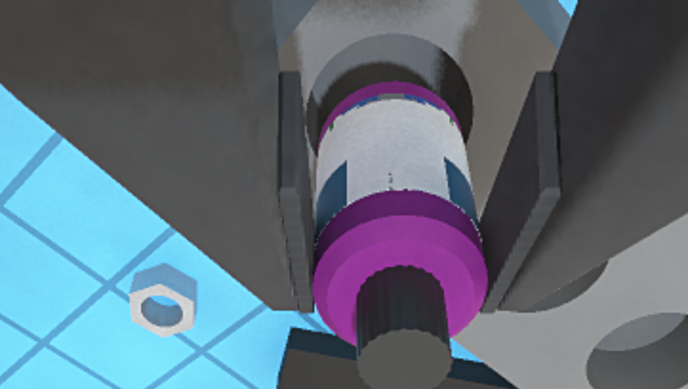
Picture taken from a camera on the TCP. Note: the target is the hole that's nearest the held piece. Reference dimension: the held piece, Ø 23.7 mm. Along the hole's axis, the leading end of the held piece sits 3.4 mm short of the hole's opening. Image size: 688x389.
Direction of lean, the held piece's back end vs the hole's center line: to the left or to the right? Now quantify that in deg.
0 deg
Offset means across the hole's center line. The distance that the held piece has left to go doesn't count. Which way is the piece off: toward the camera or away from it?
Away from the camera, 2.6 mm.
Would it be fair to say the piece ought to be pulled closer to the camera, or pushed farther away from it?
pulled
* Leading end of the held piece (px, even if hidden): (389, 147)
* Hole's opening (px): (389, 121)
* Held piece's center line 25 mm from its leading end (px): (396, 240)
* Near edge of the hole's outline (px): (383, 34)
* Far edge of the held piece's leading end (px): (393, 200)
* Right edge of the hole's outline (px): (473, 113)
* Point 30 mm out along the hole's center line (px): (396, 232)
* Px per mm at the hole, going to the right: 6.1
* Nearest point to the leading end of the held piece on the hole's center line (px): (390, 132)
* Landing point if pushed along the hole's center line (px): (389, 136)
